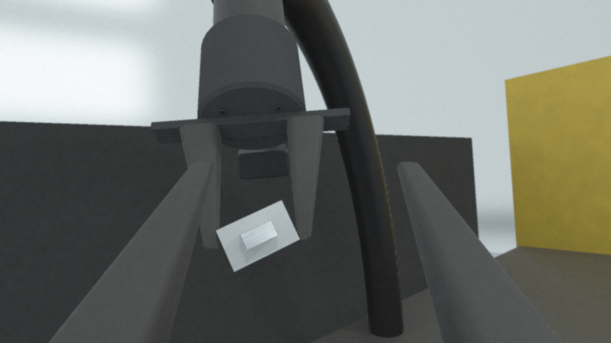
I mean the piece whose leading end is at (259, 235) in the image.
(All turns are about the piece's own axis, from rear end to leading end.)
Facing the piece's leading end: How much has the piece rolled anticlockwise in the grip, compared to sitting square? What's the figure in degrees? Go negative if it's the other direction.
20
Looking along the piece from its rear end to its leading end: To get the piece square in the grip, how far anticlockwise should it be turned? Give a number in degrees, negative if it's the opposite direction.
20
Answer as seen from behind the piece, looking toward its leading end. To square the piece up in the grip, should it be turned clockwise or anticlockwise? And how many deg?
Anticlockwise, 20°
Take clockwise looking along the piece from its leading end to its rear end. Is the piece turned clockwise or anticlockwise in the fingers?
Anticlockwise
